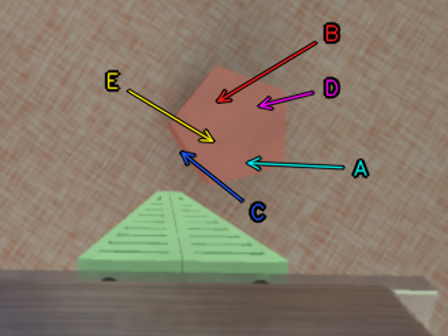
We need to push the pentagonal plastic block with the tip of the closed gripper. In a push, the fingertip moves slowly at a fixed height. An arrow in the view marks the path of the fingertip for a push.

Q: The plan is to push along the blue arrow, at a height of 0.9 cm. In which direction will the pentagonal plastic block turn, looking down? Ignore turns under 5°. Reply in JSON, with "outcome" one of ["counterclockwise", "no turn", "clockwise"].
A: {"outcome": "clockwise"}
